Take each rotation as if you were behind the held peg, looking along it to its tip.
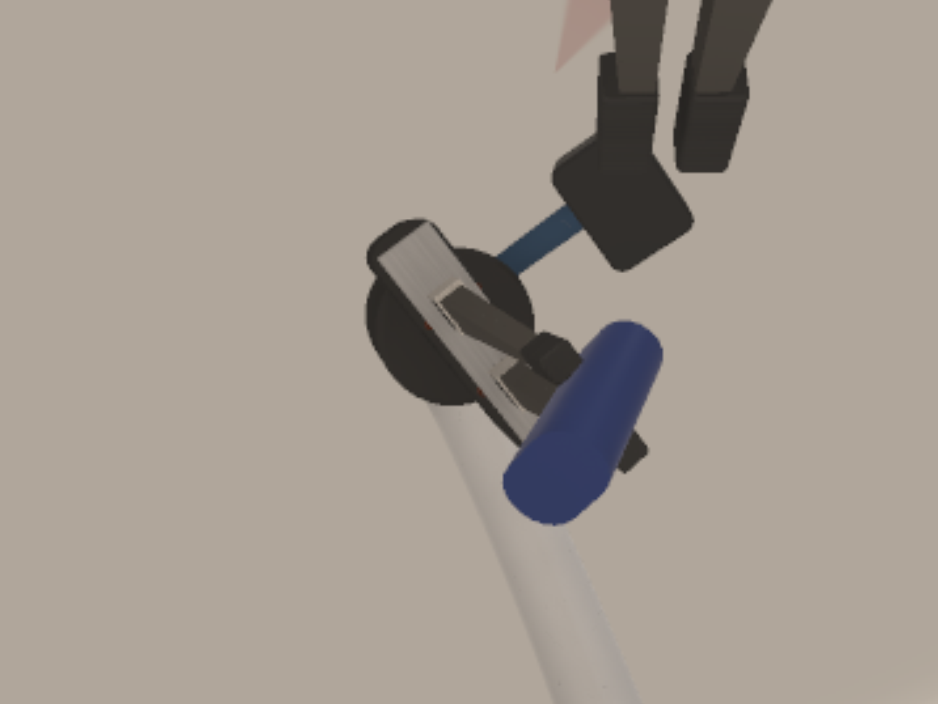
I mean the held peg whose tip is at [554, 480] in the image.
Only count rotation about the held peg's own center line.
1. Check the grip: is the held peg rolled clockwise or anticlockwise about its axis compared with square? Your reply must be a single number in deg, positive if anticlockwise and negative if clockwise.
-19
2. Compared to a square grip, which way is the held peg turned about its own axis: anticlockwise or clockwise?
Clockwise
